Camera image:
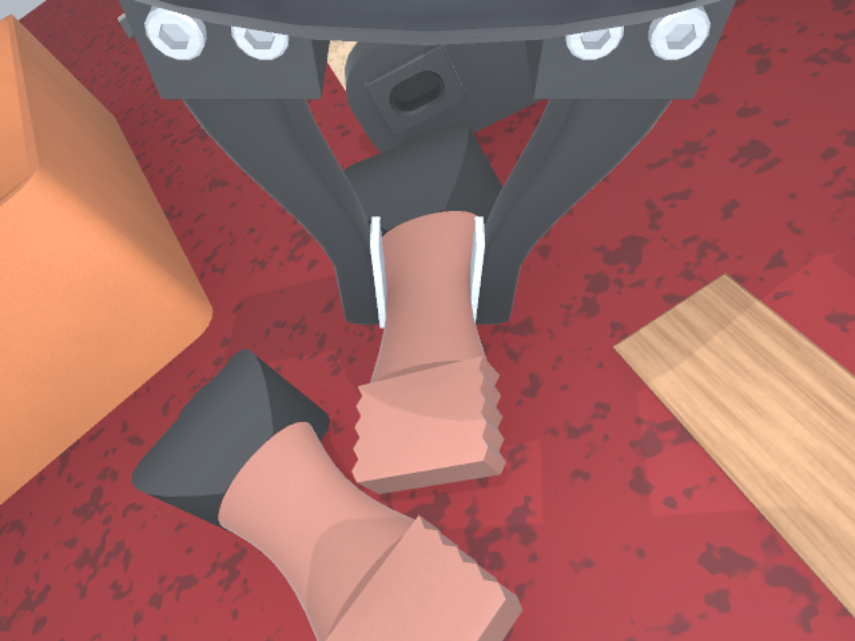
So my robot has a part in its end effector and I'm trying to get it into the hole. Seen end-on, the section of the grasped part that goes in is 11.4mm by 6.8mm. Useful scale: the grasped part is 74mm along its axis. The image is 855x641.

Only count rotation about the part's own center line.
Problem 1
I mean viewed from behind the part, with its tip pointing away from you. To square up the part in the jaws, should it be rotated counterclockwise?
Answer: no

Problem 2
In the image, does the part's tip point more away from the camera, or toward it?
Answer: away

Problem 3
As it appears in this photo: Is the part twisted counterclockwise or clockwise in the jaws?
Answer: counterclockwise
